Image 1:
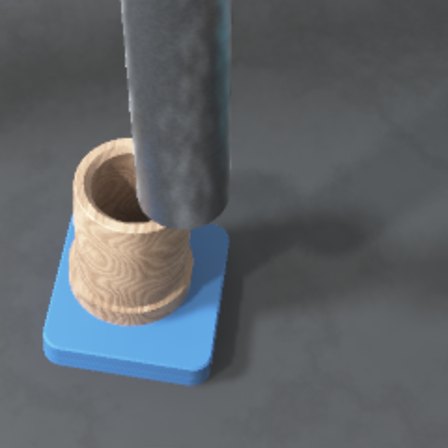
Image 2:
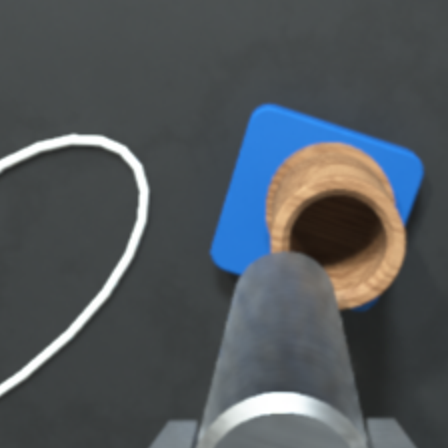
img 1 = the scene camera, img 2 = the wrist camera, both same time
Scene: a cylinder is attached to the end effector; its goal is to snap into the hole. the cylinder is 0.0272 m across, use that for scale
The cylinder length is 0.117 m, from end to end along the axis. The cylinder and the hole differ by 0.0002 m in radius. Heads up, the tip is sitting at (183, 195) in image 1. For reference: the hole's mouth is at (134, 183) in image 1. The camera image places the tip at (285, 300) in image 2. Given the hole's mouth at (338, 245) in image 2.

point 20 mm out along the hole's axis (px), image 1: (136, 141)
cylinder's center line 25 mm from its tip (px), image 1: (181, 142)
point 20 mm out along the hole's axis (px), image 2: (342, 265)
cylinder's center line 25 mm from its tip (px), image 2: (284, 324)
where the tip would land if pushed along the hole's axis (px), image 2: (284, 287)
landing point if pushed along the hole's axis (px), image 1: (181, 217)
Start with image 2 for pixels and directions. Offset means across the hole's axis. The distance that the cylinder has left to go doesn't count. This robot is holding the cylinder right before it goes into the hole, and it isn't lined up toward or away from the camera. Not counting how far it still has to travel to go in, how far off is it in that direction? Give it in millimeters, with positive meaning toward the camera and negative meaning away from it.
-10.3 mm
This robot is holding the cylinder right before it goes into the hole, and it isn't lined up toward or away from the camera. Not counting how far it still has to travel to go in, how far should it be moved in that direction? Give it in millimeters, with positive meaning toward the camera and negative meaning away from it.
+10.3 mm
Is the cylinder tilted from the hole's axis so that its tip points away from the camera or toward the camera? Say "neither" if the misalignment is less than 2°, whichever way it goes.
away
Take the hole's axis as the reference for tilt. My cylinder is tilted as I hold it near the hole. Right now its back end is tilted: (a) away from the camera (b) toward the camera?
b
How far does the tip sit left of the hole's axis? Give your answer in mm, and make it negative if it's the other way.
16.1
